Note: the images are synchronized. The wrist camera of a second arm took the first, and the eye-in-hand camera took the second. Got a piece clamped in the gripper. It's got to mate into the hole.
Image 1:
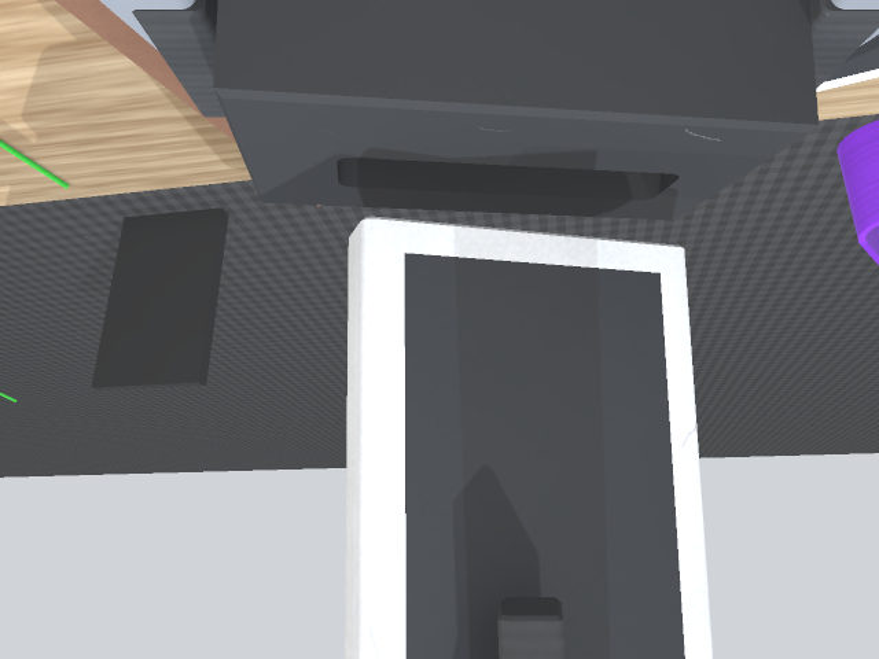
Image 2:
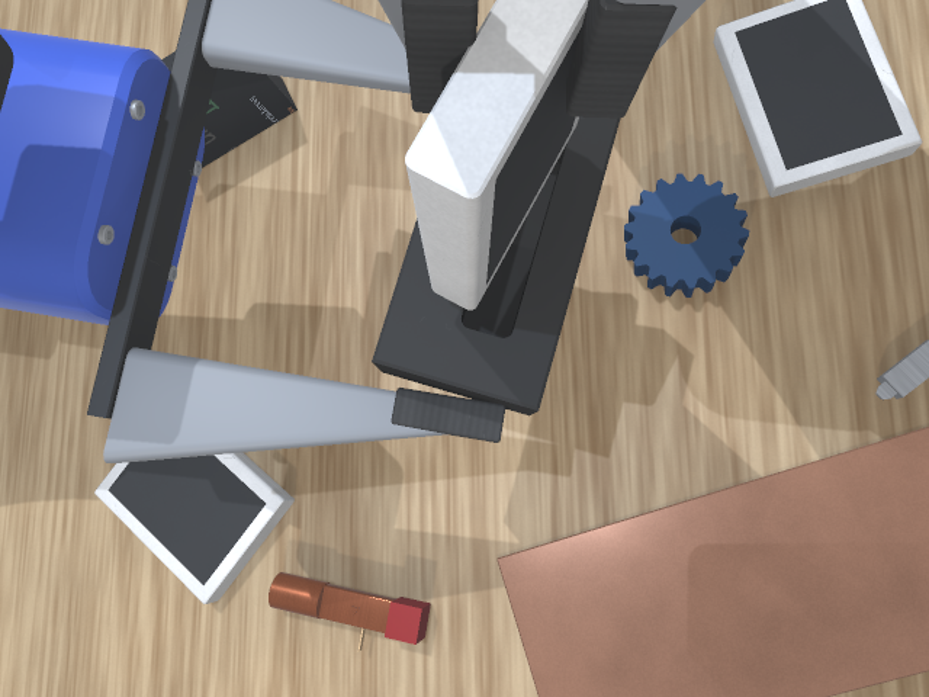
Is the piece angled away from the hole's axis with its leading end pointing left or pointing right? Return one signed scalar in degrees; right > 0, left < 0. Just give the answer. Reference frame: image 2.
1
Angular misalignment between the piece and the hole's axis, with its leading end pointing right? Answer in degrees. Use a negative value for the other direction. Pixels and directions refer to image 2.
1
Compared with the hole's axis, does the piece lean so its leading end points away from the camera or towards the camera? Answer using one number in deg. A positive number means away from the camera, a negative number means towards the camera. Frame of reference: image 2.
-1
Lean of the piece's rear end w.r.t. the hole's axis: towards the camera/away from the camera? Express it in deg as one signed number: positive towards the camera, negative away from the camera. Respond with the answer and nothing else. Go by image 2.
-1
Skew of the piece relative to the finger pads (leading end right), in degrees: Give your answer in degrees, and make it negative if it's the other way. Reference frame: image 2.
1
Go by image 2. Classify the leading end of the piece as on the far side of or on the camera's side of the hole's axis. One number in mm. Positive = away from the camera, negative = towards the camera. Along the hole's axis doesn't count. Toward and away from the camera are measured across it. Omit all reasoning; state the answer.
2
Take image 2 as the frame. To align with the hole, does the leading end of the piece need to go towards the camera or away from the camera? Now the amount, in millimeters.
towards, 2 mm
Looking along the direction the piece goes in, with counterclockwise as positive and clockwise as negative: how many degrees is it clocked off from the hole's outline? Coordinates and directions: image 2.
-12°
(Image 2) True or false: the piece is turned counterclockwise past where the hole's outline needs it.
False
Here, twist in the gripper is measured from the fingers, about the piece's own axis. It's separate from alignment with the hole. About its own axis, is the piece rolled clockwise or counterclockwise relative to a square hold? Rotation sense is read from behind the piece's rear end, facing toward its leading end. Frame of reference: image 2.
clockwise
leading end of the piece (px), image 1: (522, 241)
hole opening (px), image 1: (506, 180)
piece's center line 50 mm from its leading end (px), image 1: (533, 573)
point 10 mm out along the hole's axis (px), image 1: (507, 239)
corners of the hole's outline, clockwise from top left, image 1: (336, 156), (684, 174), (650, 200), (338, 186)
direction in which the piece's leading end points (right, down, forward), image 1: [-0.01, -0.99, 0.16]
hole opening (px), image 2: (515, 228)
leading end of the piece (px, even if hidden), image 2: (505, 203)
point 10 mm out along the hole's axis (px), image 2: (518, 216)
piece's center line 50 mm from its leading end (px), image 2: (520, 97)
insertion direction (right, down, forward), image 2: [-0.01, 0.14, 0.99]
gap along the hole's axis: 11 mm
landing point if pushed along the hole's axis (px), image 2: (502, 218)
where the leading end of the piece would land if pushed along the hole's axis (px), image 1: (521, 173)
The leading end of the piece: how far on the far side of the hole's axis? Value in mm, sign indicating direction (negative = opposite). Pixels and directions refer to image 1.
-3
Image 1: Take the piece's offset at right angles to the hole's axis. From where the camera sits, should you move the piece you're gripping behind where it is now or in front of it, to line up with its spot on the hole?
Behind
